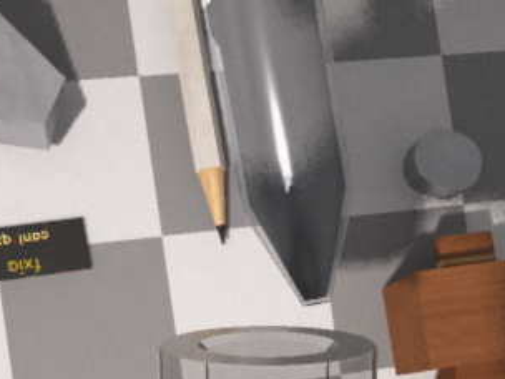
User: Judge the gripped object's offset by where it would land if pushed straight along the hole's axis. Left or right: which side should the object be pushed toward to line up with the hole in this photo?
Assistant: left

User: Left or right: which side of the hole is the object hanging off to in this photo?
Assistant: right

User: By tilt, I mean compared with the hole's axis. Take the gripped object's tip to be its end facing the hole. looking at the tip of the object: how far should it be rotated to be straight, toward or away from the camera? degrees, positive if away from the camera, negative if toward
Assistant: +4.1°

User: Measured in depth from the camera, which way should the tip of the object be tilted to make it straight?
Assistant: Away from the camera

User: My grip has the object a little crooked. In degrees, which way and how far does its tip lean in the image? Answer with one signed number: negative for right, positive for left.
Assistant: -10.9°

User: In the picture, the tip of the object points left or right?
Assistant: right
